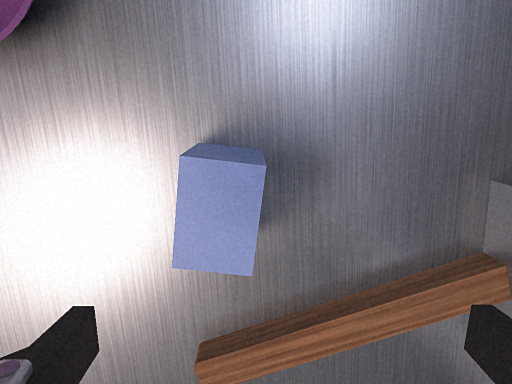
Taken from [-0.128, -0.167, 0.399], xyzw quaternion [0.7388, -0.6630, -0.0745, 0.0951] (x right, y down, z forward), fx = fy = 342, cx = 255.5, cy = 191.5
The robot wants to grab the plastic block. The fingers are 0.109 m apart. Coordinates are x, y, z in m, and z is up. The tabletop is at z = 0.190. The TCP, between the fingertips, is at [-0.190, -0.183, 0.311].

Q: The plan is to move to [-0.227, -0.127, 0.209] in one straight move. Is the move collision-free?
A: Yes.
